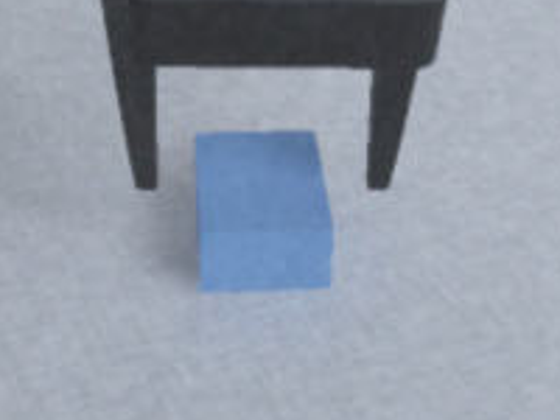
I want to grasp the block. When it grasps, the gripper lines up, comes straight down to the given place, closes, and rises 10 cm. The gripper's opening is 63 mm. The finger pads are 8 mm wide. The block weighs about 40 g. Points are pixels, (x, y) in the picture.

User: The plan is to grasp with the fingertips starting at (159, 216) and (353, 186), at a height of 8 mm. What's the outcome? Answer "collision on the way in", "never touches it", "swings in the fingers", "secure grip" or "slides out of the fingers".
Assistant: secure grip
